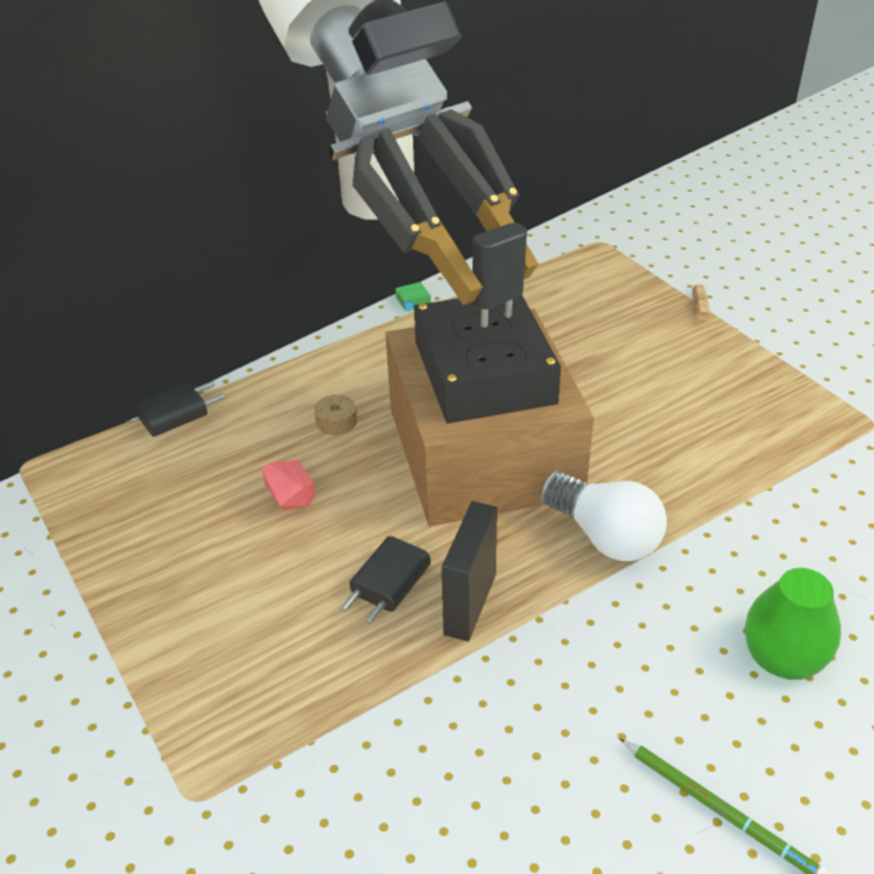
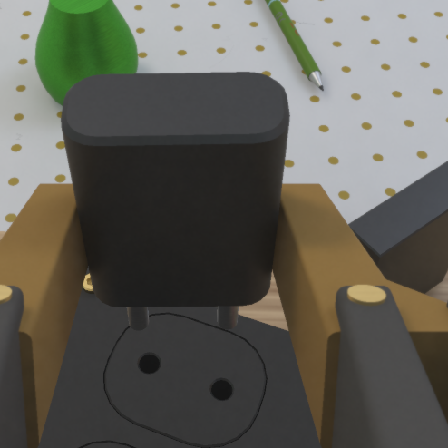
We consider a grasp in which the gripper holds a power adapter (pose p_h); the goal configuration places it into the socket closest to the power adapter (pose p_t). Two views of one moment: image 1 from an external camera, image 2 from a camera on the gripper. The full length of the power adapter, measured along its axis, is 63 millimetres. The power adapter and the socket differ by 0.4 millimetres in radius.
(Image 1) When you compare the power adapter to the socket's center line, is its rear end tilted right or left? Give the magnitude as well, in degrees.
2° right
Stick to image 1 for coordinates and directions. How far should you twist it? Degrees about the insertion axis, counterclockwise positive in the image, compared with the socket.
-21
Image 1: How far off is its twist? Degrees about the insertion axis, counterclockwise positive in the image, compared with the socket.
+21
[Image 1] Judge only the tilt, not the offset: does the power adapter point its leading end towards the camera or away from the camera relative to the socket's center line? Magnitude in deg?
0°
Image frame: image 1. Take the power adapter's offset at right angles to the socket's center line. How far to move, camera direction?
1.4 mm toward the camera.
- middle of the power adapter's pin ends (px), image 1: (496, 320)
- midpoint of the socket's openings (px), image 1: (495, 356)
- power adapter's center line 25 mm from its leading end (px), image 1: (497, 287)
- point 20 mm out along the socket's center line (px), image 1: (496, 331)
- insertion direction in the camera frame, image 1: [0.02, 0.74, 0.67]
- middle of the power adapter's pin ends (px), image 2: (183, 322)
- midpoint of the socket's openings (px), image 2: (185, 376)
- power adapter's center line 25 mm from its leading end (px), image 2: (180, 253)
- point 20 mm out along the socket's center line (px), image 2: (185, 334)
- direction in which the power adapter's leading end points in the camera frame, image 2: [0.02, 0.67, 0.74]
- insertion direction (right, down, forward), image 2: [0.00, 0.66, 0.75]
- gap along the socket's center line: 27.6 mm
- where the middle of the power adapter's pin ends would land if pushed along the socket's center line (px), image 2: (182, 381)
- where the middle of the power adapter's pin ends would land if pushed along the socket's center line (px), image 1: (495, 355)
